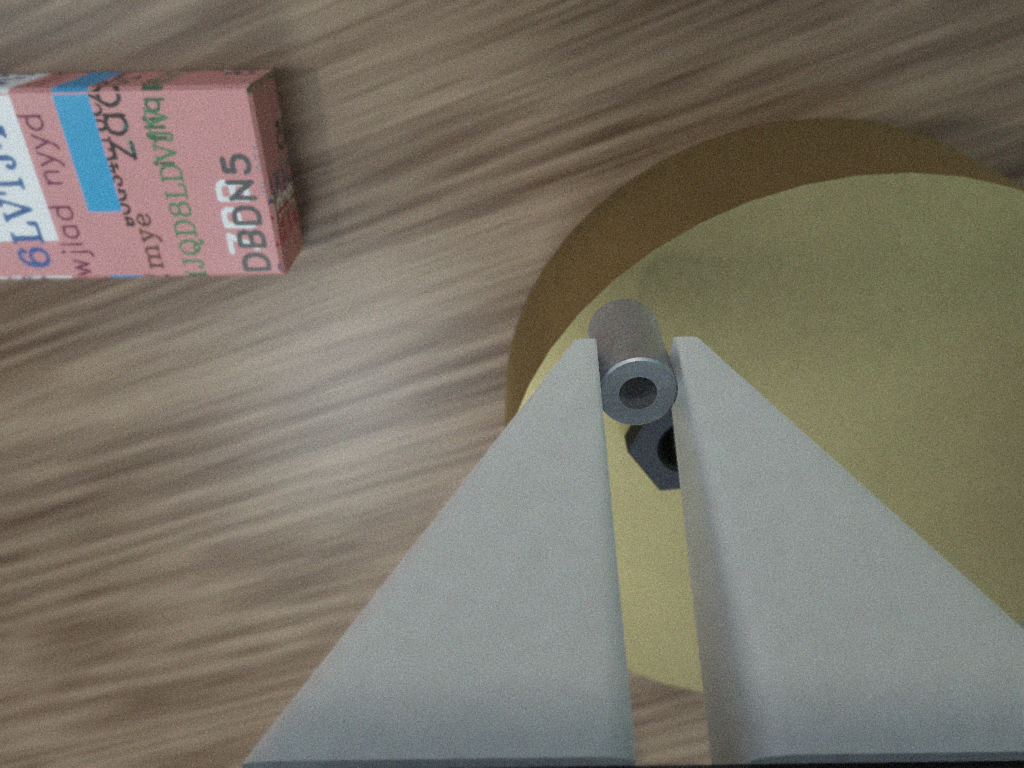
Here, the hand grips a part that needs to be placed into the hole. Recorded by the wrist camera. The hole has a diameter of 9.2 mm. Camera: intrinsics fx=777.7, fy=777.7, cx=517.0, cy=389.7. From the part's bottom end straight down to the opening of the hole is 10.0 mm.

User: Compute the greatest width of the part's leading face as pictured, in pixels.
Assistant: 70 px

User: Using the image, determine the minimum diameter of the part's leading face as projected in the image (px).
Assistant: 61 px

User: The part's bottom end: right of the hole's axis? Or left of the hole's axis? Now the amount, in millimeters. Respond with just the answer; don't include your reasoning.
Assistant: left, 5 mm

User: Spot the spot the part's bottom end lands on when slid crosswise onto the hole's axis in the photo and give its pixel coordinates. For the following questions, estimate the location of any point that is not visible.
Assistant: (703,487)

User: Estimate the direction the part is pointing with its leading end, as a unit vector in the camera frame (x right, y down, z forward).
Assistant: [0.00, -0.53, 0.85]

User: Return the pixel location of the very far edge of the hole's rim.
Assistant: (696,469)

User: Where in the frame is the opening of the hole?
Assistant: (690,447)

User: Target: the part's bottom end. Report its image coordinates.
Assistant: (622,330)

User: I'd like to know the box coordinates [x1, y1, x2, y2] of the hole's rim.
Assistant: [661, 422, 720, 470]

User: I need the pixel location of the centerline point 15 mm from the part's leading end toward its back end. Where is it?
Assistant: (637,392)

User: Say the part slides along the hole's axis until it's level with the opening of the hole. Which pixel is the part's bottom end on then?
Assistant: (614,297)

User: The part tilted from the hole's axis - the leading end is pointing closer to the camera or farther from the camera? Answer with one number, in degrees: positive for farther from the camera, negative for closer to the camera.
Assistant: 0

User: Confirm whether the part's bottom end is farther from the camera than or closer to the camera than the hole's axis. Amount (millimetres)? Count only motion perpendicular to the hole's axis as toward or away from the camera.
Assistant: closer, 29 mm
